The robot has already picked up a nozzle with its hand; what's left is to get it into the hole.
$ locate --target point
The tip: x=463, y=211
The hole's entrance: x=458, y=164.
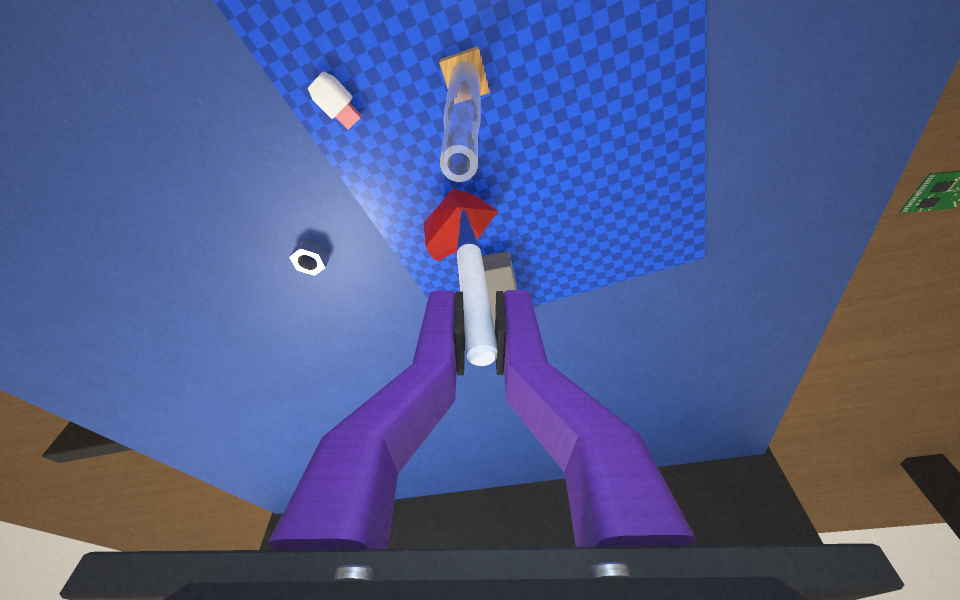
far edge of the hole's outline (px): x=458, y=175
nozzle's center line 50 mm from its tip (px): x=475, y=298
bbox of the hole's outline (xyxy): [447, 153, 470, 174]
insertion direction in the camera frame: [-0.01, -0.70, 0.71]
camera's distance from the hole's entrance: 15.7 cm
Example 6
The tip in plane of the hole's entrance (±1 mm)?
no
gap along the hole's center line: 11.7 mm
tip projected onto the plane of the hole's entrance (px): x=463, y=196
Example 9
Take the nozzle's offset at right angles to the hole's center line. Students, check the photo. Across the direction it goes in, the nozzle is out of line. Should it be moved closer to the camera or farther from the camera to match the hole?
Closer
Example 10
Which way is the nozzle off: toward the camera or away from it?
Away from the camera, 13.7 mm.
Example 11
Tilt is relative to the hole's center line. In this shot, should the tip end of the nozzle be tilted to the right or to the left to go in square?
It should be tilted to the right.
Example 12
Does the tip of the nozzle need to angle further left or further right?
Further right
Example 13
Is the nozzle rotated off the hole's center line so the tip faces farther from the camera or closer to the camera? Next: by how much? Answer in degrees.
farther, 1.1°
